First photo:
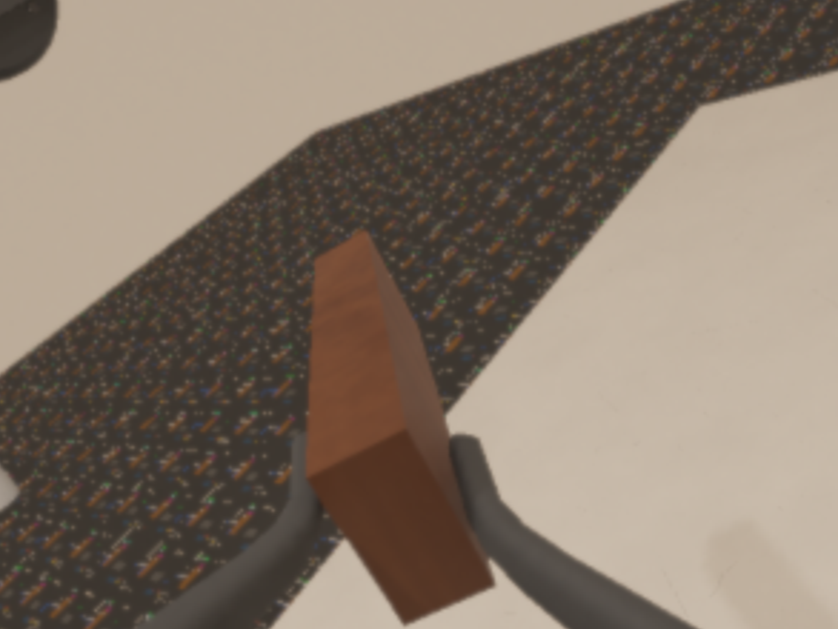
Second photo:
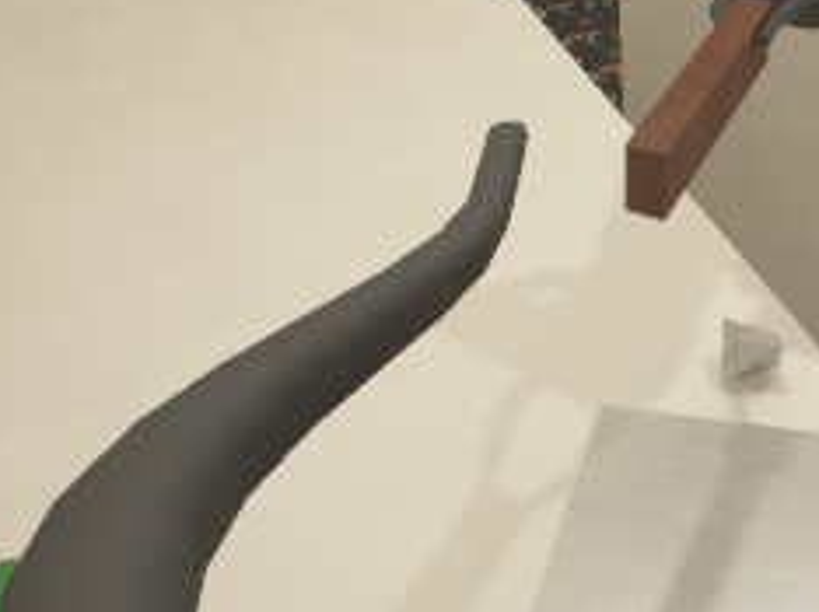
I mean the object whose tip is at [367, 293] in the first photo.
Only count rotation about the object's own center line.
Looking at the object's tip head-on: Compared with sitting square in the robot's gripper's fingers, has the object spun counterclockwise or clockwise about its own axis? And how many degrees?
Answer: 31° clockwise

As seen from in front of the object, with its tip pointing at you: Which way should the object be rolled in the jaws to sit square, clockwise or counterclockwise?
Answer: Counterclockwise
